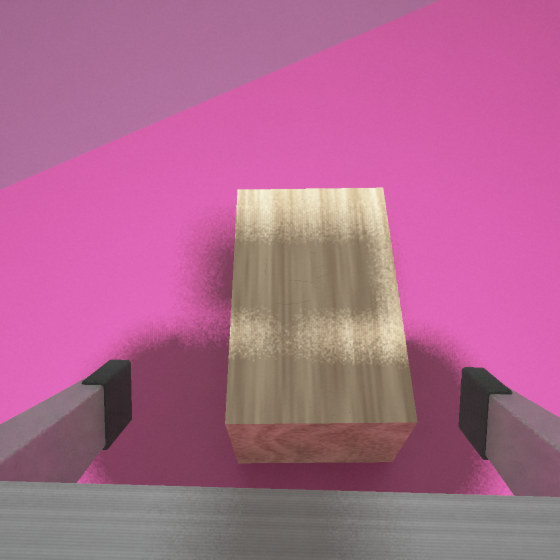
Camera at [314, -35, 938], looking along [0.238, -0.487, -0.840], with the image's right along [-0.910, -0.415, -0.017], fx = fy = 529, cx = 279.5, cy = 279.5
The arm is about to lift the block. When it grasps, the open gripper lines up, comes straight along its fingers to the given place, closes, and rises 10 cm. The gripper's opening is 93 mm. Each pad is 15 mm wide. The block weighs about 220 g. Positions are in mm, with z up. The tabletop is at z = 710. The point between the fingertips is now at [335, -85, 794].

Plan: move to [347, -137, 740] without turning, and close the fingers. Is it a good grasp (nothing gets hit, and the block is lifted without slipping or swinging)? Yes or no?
Yes

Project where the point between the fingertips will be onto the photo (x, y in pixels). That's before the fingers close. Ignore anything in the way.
[316, 321]
